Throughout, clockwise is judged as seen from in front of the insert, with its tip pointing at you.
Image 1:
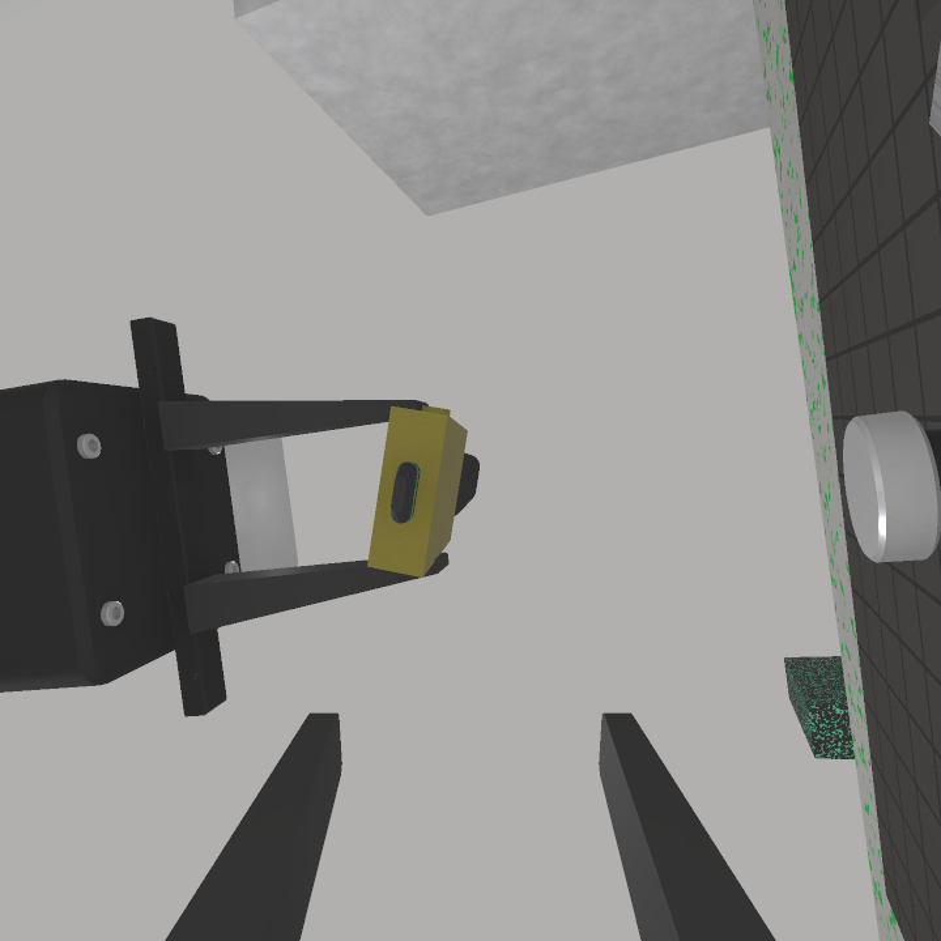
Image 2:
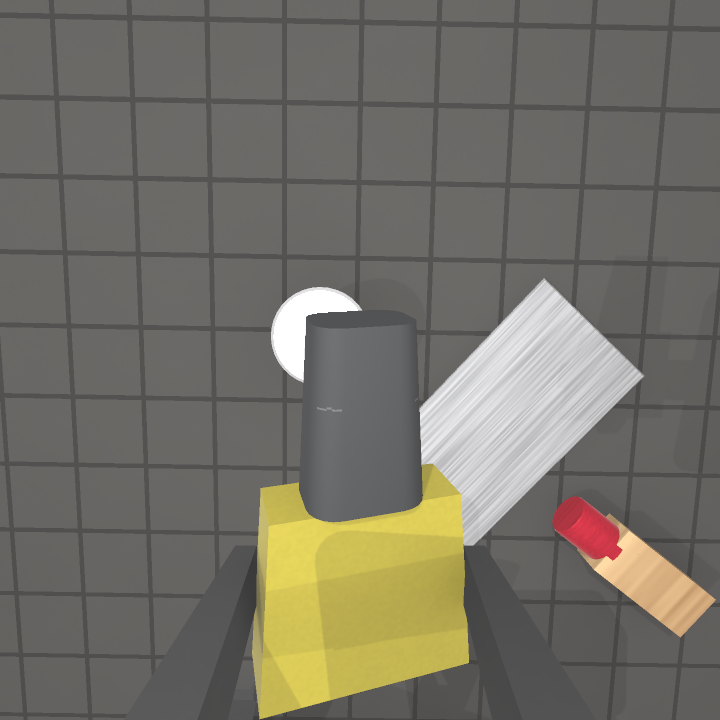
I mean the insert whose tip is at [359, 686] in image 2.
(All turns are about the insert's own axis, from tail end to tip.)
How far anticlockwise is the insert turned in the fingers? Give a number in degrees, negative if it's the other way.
-17
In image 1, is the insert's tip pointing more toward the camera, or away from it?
toward
